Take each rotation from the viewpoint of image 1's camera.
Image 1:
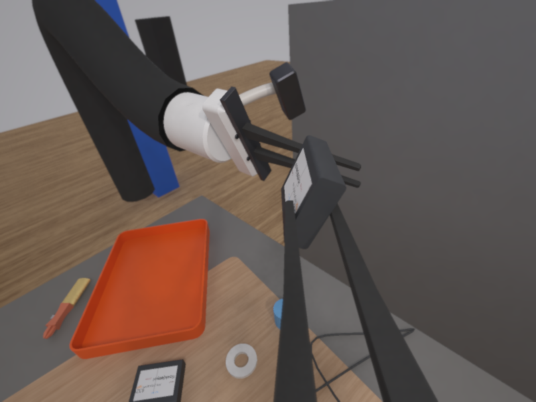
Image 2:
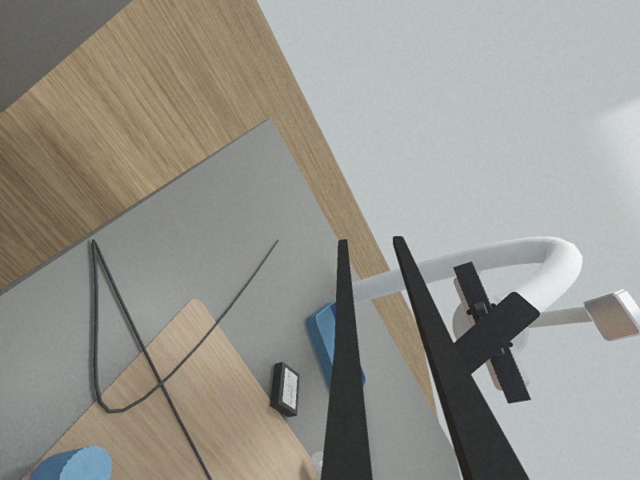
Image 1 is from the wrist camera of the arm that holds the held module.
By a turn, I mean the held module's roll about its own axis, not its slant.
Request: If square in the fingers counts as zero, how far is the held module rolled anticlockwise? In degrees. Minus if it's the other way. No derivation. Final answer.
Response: -26
